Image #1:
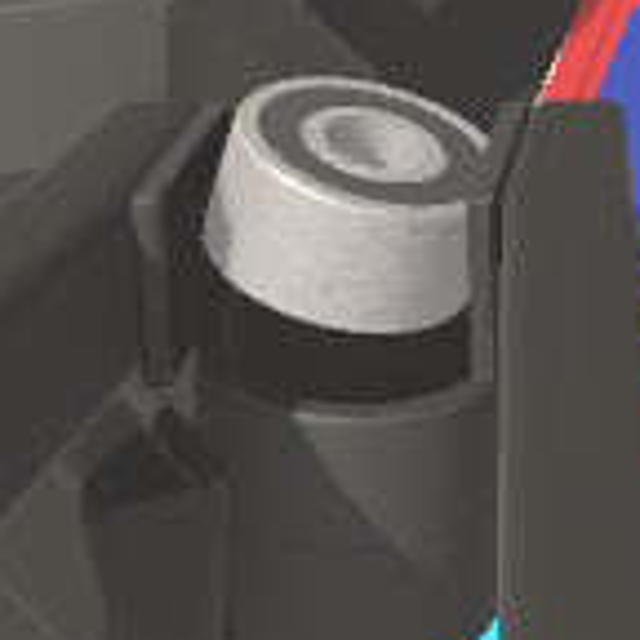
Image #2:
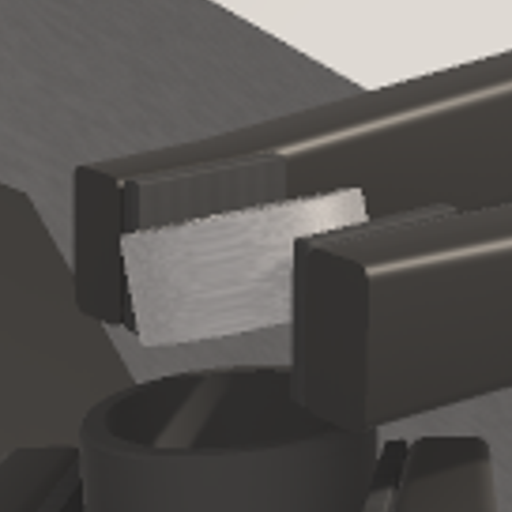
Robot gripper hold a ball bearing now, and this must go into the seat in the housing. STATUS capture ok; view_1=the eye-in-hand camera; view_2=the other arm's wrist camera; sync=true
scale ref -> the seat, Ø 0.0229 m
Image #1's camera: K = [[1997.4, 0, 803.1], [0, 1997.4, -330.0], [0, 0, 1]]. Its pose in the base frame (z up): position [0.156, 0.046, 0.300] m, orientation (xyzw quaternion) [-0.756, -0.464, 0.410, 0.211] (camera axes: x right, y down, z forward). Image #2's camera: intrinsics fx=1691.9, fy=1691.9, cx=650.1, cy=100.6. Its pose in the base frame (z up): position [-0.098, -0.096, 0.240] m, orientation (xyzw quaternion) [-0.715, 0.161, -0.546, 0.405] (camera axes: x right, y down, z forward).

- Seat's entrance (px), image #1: [364, 330]
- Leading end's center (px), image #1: [340, 252]
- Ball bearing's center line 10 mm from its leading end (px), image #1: [375, 143]
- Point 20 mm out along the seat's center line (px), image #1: [379, 106]
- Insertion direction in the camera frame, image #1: [-0.10, 0.98, 0.18]
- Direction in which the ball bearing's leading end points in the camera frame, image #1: [-0.32, 0.93, 0.17]
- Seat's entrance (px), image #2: [230, 406]
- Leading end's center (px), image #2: [263, 316]
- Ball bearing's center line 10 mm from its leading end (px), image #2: [242, 212]
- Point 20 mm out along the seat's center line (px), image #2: [217, 198]
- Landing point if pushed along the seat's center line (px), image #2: [267, 401]
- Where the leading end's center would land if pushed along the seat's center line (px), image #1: [334, 346]
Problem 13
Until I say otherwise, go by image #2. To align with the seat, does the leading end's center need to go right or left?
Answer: Left
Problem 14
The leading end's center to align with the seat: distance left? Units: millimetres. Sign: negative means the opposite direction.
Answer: 3
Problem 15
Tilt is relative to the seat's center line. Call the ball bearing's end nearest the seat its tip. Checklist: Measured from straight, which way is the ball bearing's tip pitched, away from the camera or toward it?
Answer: The tip is pitched 10° toward the camera.
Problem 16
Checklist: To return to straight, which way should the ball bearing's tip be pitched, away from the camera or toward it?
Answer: The tip should be pitched 10° away from the camera.
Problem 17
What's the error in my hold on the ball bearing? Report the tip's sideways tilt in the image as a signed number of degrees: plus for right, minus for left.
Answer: 8°
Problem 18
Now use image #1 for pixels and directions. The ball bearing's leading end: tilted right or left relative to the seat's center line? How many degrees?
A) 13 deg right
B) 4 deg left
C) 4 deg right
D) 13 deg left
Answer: D
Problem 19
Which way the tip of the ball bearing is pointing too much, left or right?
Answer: It points too much to the left.
